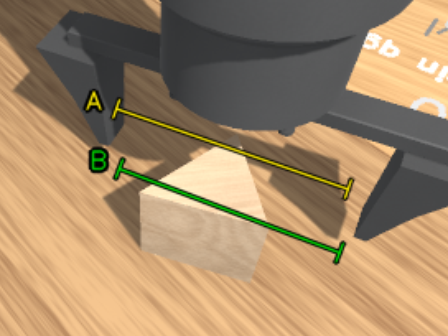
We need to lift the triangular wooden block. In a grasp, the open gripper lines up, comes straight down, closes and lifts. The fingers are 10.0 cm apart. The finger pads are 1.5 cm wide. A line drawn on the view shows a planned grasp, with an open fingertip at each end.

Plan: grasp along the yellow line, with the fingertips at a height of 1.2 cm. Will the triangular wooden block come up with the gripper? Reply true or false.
false
